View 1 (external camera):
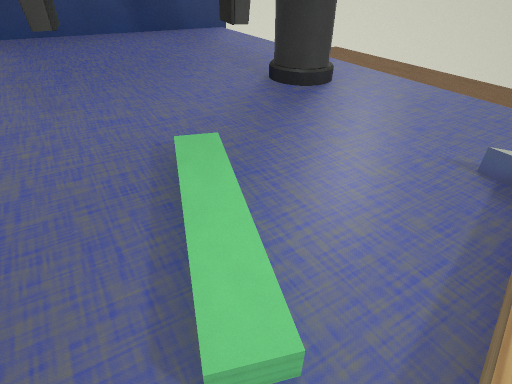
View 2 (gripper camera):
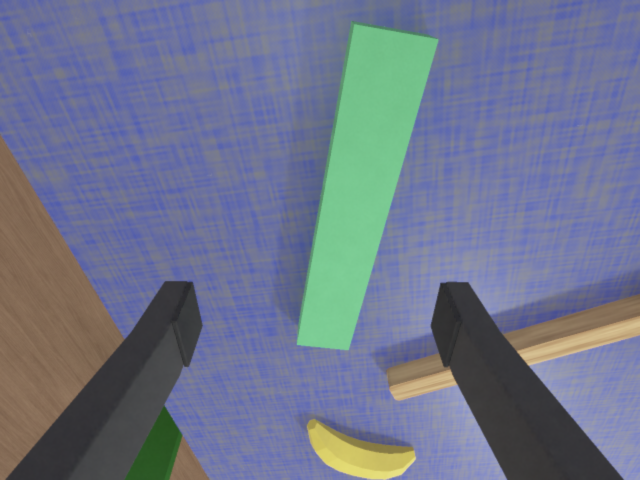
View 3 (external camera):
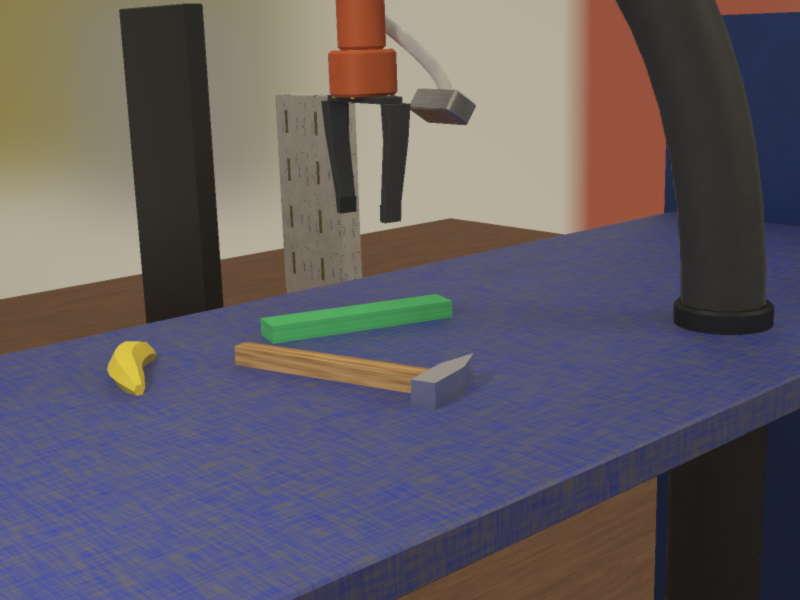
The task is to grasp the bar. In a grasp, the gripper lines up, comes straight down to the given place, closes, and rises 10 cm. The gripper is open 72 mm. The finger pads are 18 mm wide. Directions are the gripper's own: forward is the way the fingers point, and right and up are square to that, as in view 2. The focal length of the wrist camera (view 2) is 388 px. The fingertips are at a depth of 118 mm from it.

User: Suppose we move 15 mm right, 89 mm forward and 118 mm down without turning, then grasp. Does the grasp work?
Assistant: Yes.

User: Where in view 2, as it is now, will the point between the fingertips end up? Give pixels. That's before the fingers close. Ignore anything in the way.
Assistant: (339, 343)

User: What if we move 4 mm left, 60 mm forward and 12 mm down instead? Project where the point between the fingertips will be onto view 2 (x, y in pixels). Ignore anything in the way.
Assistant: (308, 231)

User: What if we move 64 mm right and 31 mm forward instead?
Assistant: (488, 246)

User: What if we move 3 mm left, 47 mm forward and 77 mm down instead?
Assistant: (311, 352)

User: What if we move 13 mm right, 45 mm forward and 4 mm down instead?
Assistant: (348, 234)

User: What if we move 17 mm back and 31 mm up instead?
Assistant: (317, 255)

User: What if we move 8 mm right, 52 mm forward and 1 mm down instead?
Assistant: (335, 220)

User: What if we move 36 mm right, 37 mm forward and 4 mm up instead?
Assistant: (413, 229)
